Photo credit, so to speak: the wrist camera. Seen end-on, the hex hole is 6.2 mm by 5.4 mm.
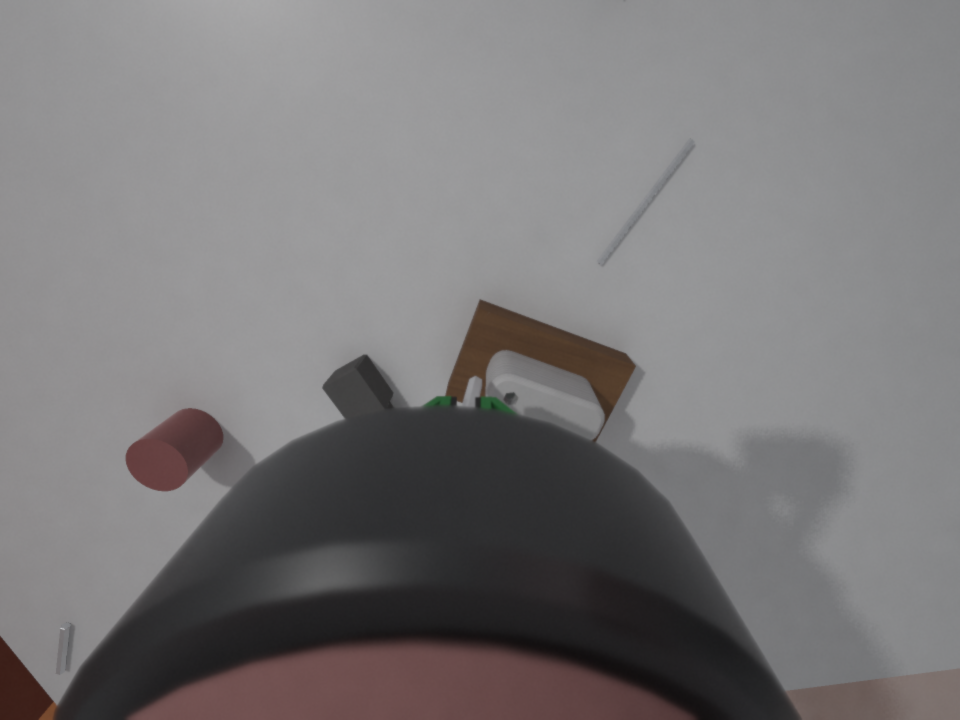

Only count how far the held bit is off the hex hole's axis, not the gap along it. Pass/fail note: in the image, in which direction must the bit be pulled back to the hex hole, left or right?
Right
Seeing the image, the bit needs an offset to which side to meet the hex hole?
The right
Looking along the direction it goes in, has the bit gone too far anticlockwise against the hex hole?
Yes
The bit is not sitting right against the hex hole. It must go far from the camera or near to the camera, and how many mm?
Far from the camera, by 9.4 mm.
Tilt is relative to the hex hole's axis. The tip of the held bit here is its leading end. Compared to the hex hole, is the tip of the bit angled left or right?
Right.
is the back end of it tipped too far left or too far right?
left
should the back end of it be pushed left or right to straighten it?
right
